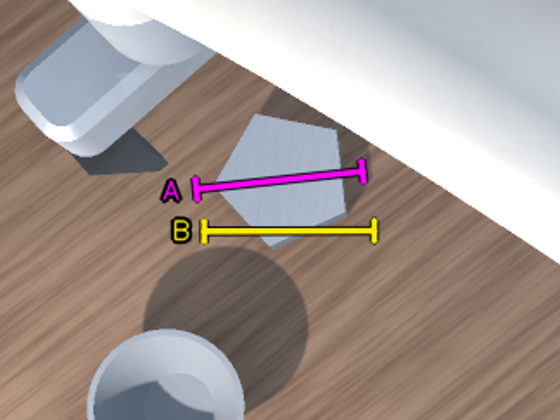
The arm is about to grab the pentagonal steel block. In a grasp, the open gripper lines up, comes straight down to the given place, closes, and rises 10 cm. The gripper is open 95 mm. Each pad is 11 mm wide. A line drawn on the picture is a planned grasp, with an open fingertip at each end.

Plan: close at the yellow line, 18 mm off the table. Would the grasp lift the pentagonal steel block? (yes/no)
no
